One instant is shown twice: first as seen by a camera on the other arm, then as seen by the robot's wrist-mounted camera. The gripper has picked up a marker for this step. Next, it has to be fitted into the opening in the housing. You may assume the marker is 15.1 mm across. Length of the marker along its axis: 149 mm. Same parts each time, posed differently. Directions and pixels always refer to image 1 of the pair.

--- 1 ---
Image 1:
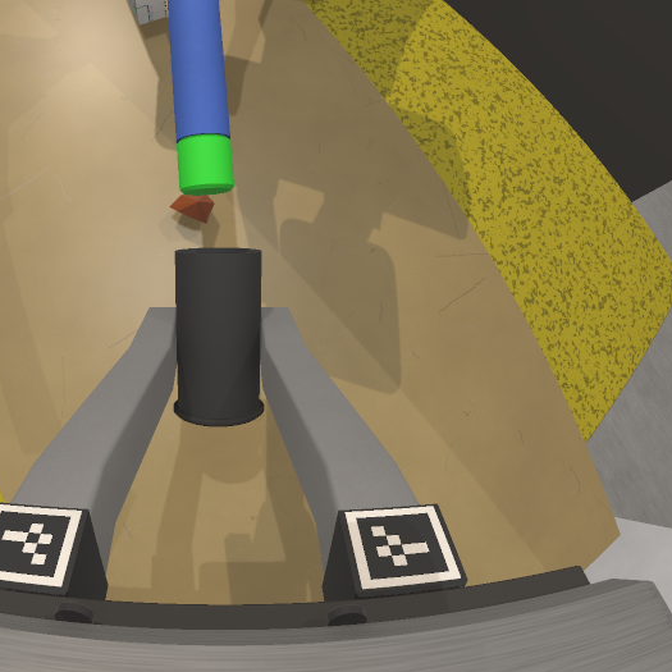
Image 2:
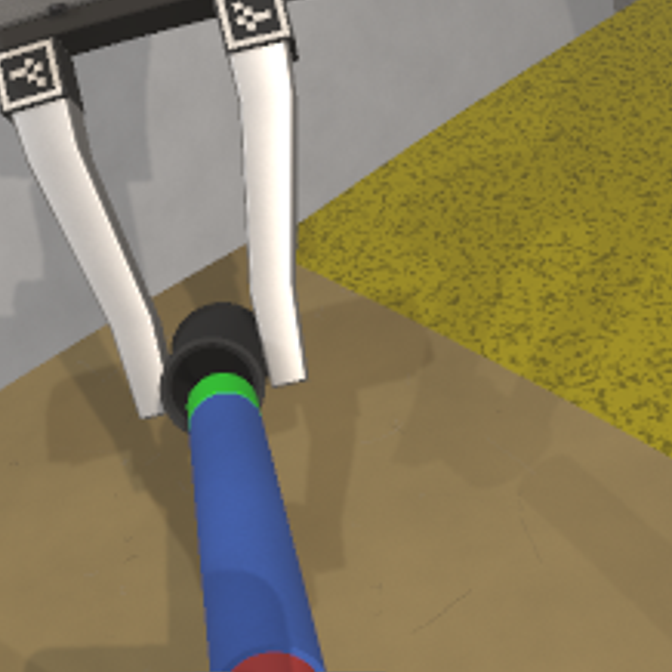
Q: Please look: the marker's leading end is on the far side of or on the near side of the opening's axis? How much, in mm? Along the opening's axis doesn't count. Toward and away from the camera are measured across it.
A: 1.0 mm to the far side

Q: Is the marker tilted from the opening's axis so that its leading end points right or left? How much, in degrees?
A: 4° right

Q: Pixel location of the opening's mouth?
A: (218, 250)

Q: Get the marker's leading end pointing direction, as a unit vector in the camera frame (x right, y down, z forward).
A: [0.08, 0.99, 0.13]

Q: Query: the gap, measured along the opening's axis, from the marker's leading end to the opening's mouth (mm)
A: 16.3

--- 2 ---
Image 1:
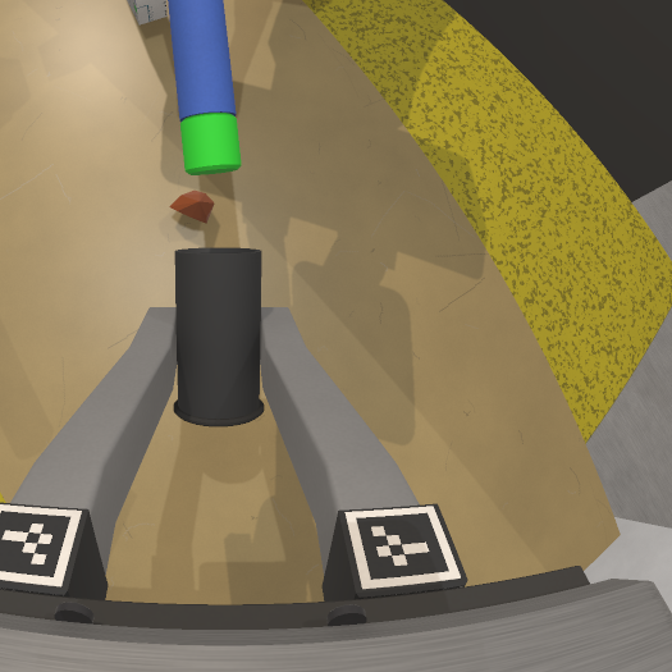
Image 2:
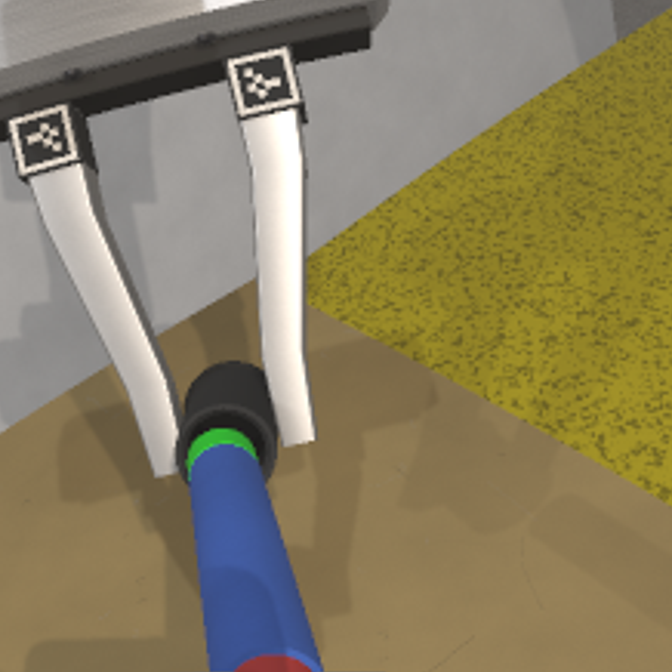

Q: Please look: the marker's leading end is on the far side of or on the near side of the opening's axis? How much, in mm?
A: 3.9 mm to the near side

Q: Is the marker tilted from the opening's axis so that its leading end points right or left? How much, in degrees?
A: 6° right

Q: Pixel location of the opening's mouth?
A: (218, 250)

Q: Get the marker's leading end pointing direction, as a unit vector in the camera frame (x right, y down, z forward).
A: [0.10, 0.97, 0.22]

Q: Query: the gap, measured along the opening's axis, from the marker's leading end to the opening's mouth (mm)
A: 21.5

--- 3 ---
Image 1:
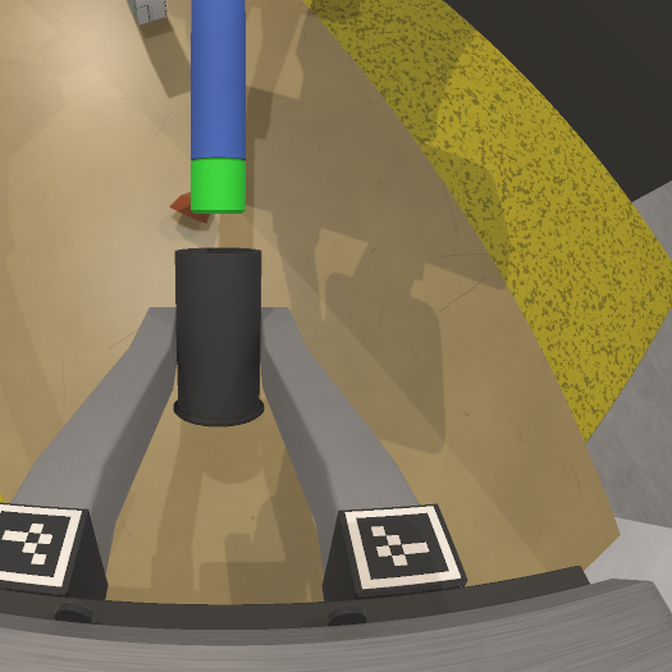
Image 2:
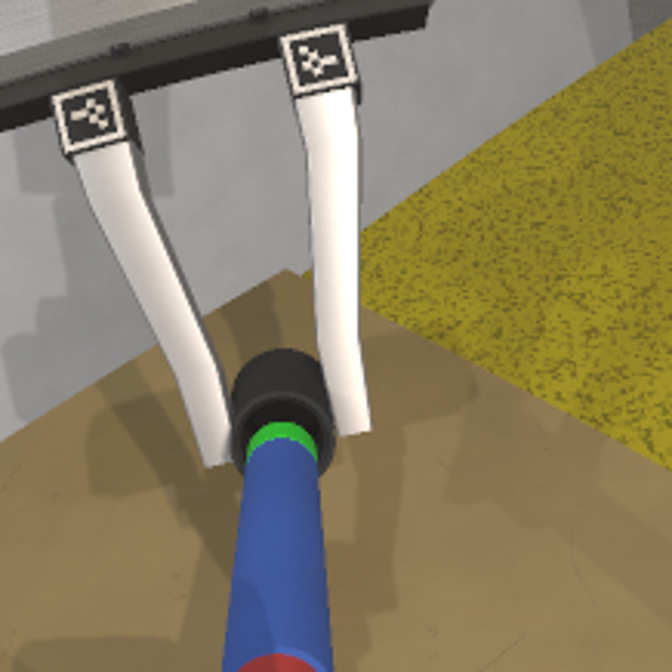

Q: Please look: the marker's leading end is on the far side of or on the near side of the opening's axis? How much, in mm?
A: 0.0 mm

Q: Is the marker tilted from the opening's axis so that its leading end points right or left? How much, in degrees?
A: 0°

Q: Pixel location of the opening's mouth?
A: (218, 250)

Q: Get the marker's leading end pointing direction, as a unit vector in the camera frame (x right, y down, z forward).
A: [0.00, 0.97, 0.24]

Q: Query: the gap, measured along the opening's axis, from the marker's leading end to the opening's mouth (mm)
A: 10.2
